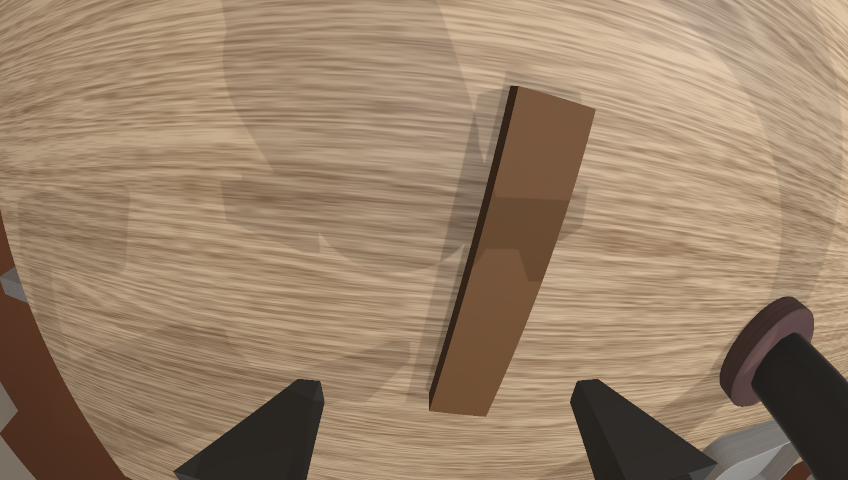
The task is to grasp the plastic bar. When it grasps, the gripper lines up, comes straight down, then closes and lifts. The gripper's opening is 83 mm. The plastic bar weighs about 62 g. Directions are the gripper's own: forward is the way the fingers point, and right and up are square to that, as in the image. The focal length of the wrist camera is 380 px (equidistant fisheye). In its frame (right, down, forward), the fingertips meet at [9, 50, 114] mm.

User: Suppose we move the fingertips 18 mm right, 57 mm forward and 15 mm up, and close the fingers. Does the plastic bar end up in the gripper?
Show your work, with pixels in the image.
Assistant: Open fingertips: [390, 270] and [577, 272]
Their height above the table: 8 mm
Way in: clear.
The fingers overlap it by 6 mm from their tips.
Width at the pads: 33 mm
Once gripped, the pads press on it about 5° from head-on.
Weight: about 62 g
Center of mass: [500, 281], 5 mm horizontally from the middle of where it's gripped
The pads can hold that.
Answer: Yes
